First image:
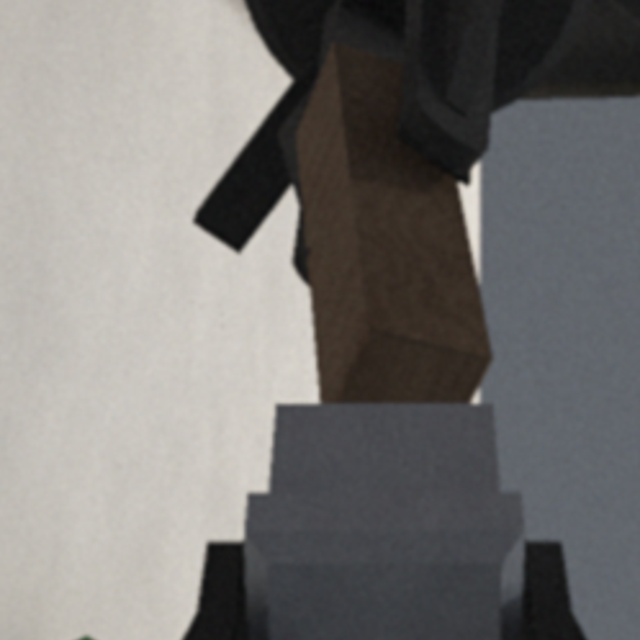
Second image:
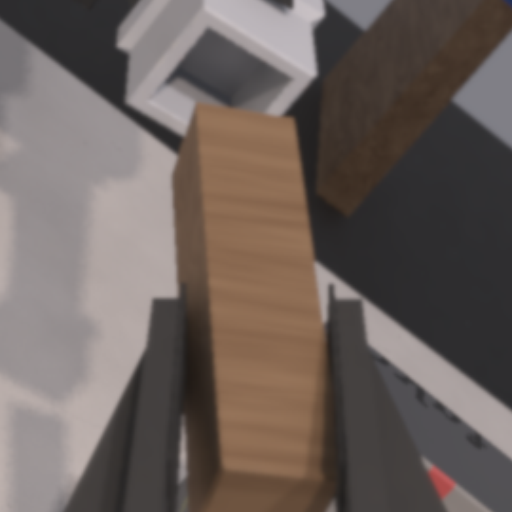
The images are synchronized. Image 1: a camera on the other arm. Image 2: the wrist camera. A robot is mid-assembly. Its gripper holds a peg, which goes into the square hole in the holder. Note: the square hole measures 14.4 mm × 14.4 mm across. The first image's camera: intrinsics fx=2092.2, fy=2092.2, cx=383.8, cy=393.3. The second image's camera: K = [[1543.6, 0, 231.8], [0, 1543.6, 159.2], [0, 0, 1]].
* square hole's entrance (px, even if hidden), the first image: (384, 491)
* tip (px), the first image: (407, 396)
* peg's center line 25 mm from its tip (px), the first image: (386, 252)
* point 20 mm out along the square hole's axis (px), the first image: (384, 378)
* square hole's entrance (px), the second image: (220, 90)
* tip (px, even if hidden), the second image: (231, 145)
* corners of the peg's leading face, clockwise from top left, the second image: (198, 102), (289, 118), (263, 185), (175, 171)
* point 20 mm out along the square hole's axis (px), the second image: (221, 172)
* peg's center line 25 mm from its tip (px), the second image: (244, 285)
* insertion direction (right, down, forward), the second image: [-0.01, -0.56, 0.83]
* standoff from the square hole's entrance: 16 mm
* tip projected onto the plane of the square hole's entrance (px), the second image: (230, 79)
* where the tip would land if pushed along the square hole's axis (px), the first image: (408, 490)

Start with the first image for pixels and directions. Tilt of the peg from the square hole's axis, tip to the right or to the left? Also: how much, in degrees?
4 degrees right

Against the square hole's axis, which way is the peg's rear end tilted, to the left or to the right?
left

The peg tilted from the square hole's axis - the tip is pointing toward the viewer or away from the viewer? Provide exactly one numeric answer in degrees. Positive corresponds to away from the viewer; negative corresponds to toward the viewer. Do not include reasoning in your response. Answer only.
7

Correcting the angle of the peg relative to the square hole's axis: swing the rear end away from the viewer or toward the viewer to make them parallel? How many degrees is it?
7 degrees away

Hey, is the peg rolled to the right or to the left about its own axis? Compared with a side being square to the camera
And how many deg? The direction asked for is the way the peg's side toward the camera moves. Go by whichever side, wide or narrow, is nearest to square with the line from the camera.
28 degrees right

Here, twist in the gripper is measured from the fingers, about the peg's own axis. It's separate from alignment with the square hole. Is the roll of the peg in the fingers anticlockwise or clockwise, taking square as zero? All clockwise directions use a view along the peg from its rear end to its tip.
clockwise

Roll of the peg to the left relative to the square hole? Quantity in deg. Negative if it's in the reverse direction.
-21

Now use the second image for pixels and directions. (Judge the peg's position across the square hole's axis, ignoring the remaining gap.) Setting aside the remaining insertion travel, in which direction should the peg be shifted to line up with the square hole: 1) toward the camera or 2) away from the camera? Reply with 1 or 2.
2

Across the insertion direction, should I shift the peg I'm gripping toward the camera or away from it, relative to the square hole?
I should shift it away from the camera.
